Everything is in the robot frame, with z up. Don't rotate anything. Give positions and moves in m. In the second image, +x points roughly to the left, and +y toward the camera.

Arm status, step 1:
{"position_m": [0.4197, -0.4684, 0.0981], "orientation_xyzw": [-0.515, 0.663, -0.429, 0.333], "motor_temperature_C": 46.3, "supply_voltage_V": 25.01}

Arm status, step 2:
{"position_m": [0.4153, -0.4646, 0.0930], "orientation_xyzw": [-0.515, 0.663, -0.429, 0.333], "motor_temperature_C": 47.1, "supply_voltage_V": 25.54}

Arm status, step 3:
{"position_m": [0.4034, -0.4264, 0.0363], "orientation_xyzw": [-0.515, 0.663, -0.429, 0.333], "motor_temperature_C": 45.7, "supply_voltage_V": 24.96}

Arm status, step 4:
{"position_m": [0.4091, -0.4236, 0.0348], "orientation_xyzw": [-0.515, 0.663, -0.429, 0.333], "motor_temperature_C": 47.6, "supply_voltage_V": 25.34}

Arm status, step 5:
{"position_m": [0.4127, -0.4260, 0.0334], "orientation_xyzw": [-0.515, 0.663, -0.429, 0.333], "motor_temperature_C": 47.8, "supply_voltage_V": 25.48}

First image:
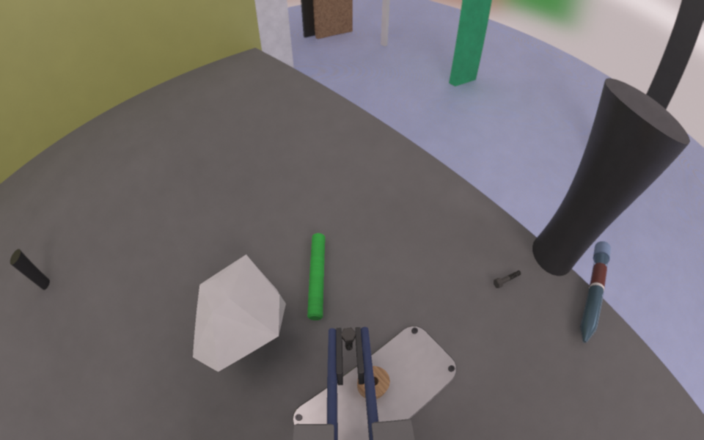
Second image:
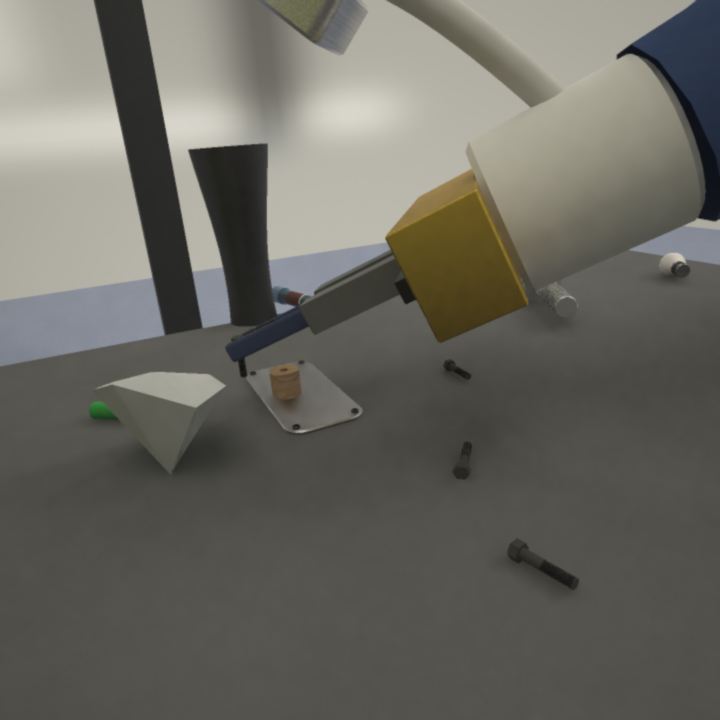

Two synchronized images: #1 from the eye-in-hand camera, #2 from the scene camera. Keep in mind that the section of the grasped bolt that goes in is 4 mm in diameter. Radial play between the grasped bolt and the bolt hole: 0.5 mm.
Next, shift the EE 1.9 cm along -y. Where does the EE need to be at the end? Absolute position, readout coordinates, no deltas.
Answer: [0.4127, -0.4450, 0.0334]
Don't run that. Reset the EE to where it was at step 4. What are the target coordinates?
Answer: [0.4091, -0.4236, 0.0348]
